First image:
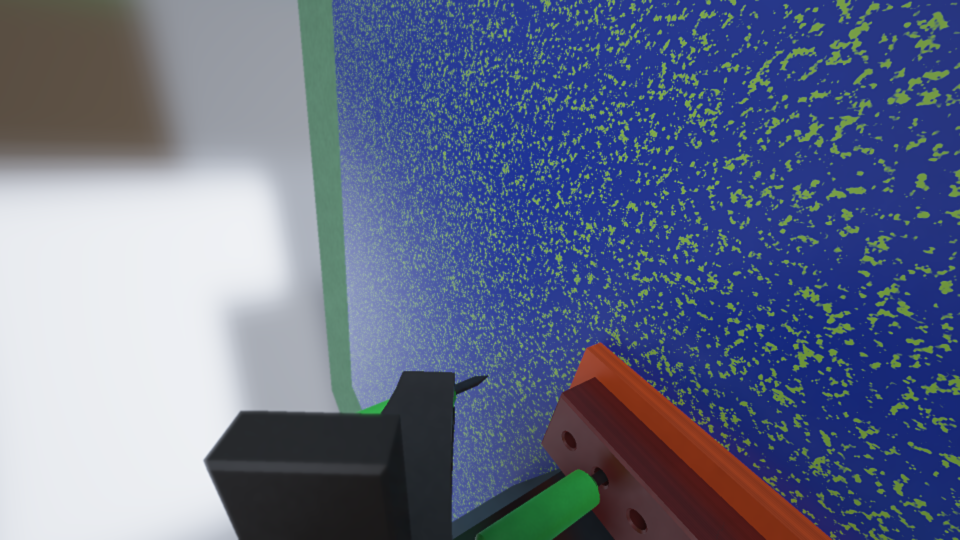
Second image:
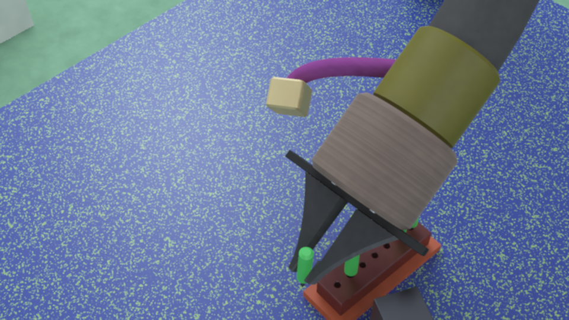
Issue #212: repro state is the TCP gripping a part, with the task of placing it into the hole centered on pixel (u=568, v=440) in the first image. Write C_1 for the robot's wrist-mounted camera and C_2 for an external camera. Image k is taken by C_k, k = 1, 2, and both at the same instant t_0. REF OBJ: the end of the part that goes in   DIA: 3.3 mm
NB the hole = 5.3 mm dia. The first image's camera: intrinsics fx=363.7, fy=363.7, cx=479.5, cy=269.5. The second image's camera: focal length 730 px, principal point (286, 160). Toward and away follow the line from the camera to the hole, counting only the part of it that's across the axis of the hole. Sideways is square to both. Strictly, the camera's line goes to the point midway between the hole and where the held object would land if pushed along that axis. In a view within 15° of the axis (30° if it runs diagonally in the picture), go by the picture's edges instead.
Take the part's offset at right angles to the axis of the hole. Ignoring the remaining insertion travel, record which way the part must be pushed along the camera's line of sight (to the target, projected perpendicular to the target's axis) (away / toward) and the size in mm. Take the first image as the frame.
Toward, 4 mm
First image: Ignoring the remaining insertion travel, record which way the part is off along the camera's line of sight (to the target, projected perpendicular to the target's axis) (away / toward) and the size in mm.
Away, 4 mm
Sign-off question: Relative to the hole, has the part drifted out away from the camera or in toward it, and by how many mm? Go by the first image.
Out away from the camera, 4 mm
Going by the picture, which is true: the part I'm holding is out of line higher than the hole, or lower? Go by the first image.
higher
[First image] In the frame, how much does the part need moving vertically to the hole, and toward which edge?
29 mm, toward the bottom edge
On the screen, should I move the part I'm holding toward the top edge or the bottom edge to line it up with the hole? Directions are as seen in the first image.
bottom
